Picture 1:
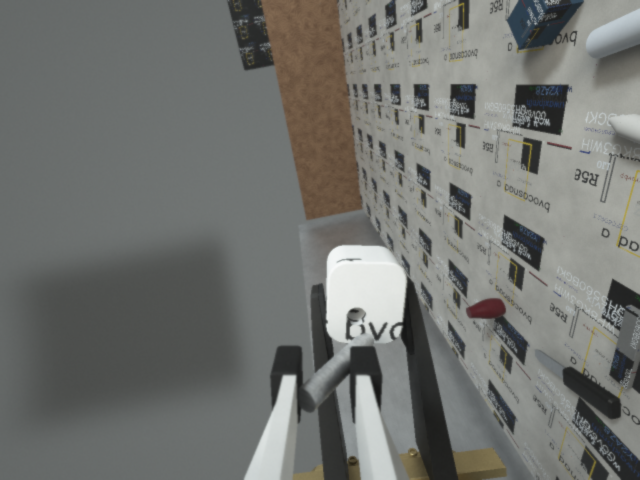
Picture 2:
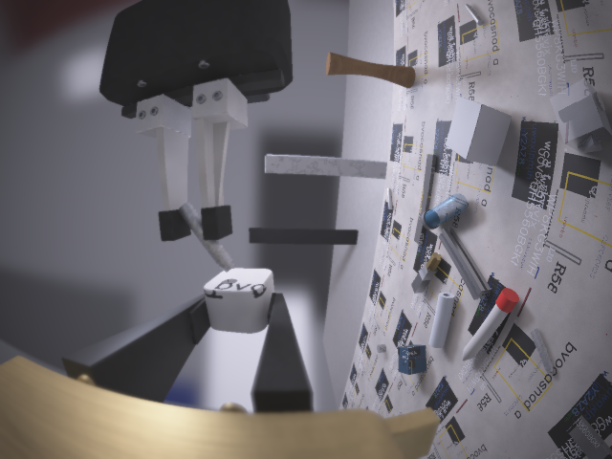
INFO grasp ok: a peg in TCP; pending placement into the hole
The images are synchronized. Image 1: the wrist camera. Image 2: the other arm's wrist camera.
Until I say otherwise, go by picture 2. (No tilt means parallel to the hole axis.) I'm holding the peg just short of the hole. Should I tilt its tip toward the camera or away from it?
Away from the camera.
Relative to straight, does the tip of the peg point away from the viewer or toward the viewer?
toward
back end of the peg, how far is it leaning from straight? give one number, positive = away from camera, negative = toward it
+16°
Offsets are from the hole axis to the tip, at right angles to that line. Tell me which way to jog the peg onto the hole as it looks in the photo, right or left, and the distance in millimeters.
Left, 1 millimeter
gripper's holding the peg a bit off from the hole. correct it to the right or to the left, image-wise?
to the left
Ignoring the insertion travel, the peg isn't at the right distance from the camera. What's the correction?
Move it farther from the camera.
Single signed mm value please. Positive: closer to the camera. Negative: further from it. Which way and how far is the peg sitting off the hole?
7
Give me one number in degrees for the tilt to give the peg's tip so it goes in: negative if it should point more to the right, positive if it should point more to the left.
+32°
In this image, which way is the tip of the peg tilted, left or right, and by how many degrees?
Right, 32 degrees
